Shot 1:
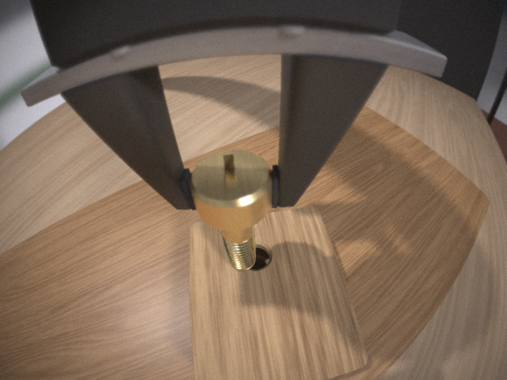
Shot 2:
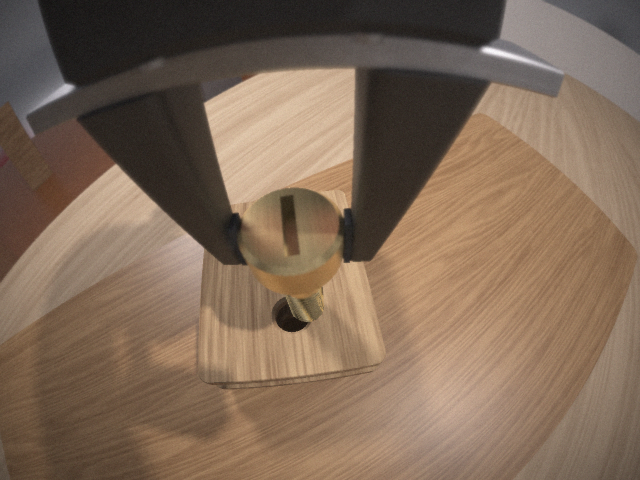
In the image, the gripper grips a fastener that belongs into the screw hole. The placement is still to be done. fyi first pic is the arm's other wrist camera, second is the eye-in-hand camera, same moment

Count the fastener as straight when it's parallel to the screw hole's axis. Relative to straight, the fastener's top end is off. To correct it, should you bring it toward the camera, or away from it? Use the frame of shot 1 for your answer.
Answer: toward
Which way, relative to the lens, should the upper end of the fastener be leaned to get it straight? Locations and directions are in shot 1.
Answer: Toward the lens
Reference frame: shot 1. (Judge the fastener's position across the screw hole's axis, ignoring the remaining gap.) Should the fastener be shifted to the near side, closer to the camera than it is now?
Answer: No
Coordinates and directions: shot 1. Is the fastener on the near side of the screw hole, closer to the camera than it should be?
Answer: Yes
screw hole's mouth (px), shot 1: [255, 255]
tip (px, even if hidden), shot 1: [242, 259]
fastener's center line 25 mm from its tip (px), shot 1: [238, 235]
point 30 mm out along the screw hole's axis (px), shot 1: [253, 227]
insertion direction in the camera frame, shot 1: [0.04, 0.68, 0.74]
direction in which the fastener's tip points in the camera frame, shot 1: [0.03, 0.70, 0.71]
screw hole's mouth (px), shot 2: [292, 314]
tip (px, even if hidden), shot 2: [307, 307]
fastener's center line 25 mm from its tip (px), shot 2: [302, 285]
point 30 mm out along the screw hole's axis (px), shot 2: [282, 286]
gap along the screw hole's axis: 1.5 mm
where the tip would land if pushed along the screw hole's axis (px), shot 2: [307, 308]
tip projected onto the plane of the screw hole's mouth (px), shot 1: [242, 260]
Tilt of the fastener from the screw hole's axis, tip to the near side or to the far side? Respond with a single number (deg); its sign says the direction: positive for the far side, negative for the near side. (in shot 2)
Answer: +2
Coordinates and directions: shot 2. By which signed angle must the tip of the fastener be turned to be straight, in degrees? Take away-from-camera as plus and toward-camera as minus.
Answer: -2°
